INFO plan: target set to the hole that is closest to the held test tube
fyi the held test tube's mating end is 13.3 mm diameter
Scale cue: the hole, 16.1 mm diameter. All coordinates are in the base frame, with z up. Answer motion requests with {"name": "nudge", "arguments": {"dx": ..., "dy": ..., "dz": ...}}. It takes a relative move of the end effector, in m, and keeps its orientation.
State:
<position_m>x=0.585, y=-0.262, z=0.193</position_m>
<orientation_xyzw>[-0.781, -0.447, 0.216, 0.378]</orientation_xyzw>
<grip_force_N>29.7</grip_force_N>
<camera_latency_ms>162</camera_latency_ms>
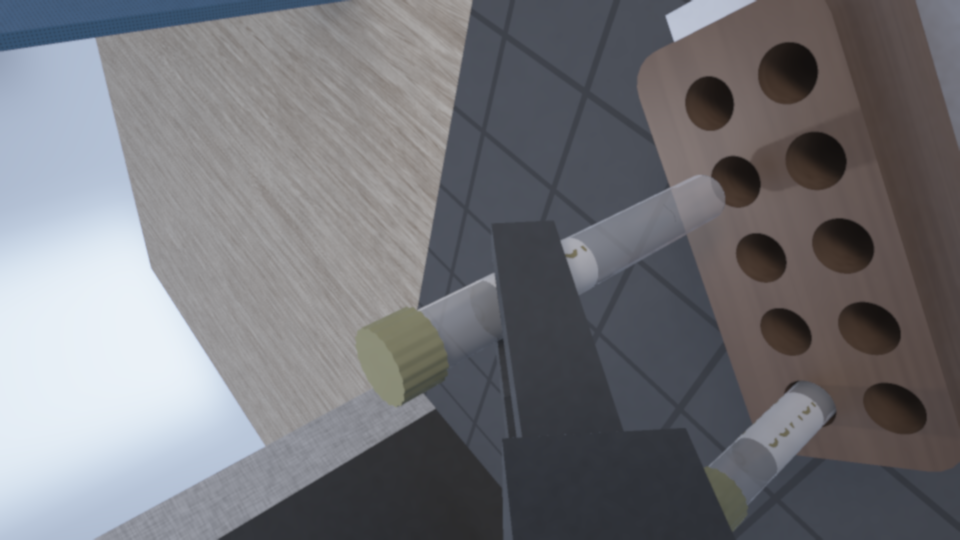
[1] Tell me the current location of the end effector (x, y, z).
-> x=0.585, y=-0.262, z=0.193
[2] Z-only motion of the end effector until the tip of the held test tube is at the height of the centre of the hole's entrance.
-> {"name": "nudge", "arguments": {"dx": 0.000, "dy": 0.000, "dz": -0.015}}
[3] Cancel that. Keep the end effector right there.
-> {"name": "nudge", "arguments": {"dx": 0.000, "dy": 0.000, "dz": 0.000}}
